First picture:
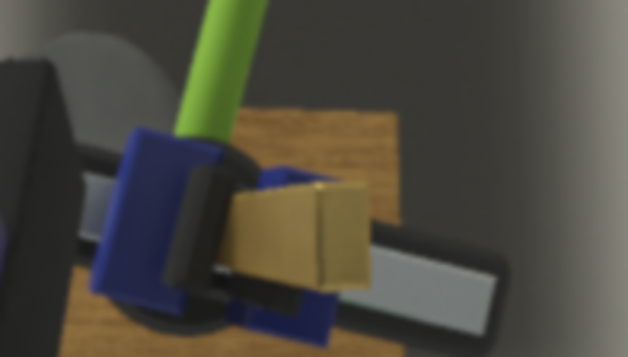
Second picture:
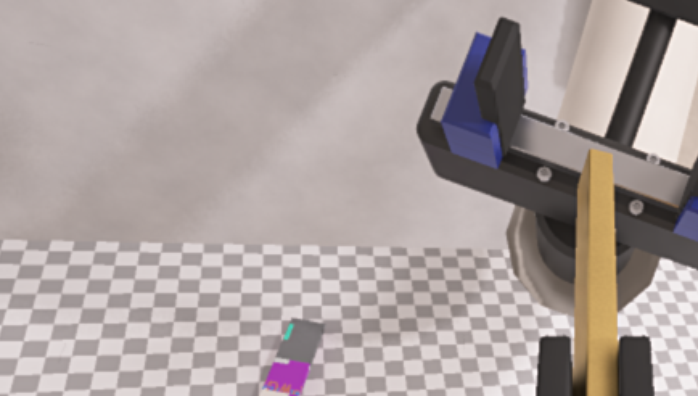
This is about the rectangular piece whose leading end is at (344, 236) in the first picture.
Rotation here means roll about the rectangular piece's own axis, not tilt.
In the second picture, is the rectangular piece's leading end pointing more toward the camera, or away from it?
Away

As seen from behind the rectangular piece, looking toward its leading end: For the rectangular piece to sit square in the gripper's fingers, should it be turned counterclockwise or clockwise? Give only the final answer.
Counterclockwise

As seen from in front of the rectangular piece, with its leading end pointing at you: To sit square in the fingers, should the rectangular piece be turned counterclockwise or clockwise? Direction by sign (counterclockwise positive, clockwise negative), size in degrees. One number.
-15

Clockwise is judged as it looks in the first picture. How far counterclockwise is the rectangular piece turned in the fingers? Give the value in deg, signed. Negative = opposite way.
15

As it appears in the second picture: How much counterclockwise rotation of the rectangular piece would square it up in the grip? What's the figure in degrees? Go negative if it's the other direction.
15
